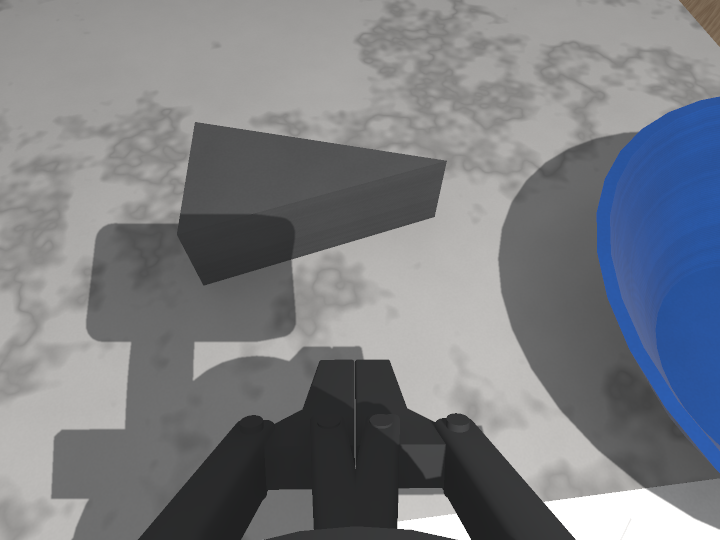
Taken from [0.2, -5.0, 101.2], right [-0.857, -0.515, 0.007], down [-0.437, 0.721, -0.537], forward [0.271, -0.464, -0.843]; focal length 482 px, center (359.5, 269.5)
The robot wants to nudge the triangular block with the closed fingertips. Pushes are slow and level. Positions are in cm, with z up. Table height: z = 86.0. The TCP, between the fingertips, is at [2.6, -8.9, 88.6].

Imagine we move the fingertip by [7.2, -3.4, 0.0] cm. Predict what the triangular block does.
It slides, and turns clockwise by about 30° (seen from above).

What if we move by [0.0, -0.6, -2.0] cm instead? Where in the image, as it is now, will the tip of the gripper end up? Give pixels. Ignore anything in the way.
[366, 382]

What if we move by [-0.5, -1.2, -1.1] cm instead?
[389, 363]
